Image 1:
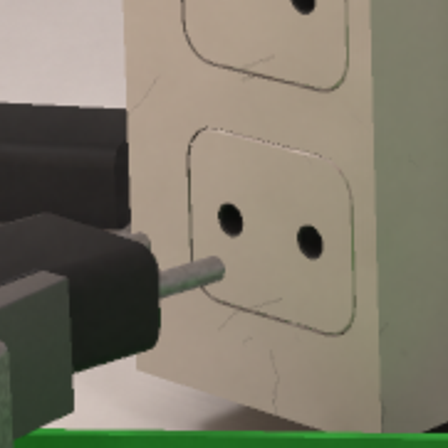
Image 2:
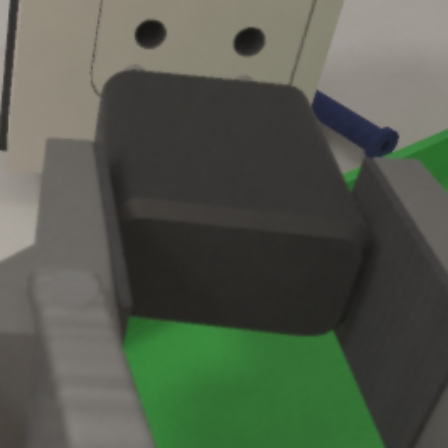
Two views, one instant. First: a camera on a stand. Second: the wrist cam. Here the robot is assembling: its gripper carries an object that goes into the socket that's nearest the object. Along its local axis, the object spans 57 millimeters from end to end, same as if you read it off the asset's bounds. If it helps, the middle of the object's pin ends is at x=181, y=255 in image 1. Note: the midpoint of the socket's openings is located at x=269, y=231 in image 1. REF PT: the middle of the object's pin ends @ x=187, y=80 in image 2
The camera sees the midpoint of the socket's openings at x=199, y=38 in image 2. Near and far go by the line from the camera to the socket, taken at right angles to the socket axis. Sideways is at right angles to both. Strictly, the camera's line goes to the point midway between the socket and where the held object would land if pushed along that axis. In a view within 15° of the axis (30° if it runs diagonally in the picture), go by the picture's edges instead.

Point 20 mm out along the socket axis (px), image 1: x=185, y=261
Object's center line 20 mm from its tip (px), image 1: x=88, y=282
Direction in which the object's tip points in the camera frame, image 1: [0.72, -0.12, 0.68]
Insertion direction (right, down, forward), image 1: [0.68, -0.14, 0.72]
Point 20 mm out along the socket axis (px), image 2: x=218, y=86
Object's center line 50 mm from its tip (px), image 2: x=222, y=246
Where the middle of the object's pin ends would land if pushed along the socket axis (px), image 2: x=175, y=40
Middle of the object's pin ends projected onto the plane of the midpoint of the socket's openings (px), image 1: x=251, y=230
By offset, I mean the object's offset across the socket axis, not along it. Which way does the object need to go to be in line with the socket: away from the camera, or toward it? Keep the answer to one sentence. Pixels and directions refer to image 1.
It needs to go toward the camera.
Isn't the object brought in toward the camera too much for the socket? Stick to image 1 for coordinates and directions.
No
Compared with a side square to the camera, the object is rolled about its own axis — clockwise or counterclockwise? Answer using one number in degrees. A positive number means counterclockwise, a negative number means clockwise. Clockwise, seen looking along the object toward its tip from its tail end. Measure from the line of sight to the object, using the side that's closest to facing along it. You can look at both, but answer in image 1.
-23
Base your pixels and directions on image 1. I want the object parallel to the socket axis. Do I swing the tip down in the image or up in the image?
Up
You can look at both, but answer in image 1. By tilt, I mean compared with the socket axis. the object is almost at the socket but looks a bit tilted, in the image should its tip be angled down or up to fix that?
its tip should be angled up.
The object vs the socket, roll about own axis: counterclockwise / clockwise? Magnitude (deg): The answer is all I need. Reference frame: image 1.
0 degrees
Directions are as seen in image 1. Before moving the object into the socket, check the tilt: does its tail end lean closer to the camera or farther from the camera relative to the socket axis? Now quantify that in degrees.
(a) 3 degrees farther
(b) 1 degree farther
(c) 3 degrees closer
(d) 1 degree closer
a
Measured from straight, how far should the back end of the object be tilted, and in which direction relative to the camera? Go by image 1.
3°, toward the camera
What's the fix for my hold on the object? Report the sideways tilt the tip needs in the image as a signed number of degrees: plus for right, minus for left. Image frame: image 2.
-3°
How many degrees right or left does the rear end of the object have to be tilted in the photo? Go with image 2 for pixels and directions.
3° right.
